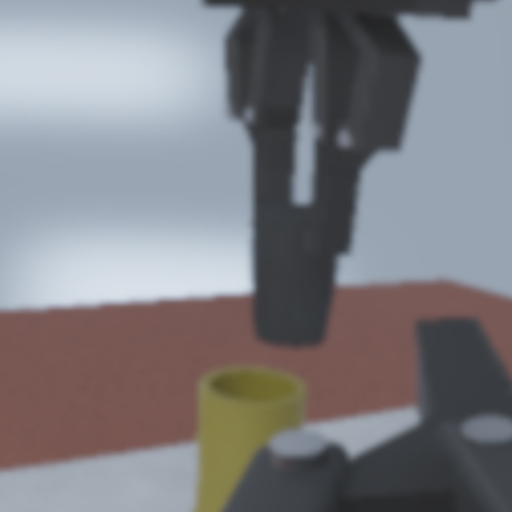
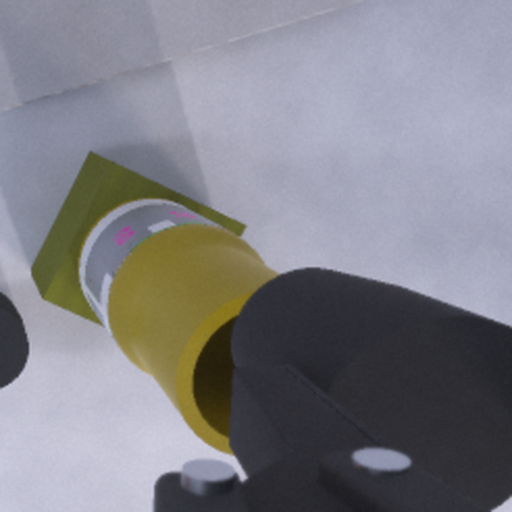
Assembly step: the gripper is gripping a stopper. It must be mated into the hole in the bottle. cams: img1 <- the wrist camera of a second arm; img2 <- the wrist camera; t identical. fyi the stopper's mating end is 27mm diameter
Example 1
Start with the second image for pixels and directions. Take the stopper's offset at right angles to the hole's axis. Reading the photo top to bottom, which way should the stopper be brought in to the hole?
Toward the bottom
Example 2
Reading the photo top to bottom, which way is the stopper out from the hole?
Toward the top
